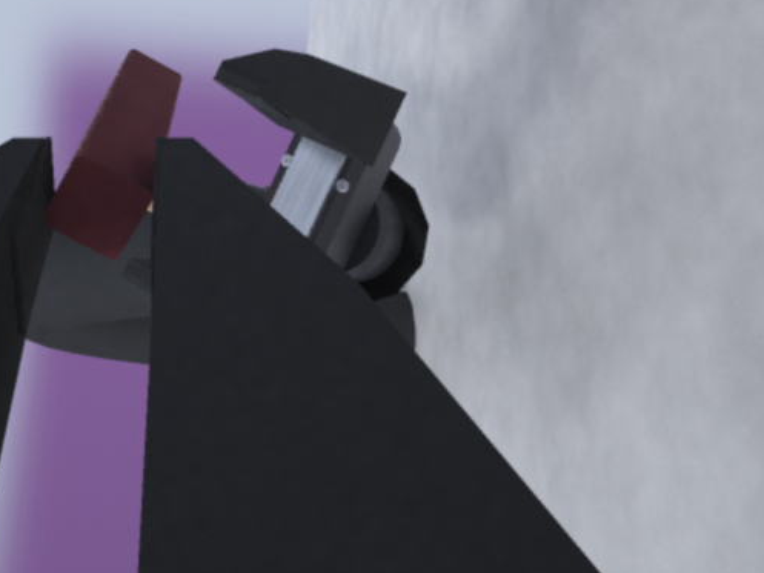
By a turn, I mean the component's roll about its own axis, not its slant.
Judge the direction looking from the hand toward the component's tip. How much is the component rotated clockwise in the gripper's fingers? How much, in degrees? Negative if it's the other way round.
29
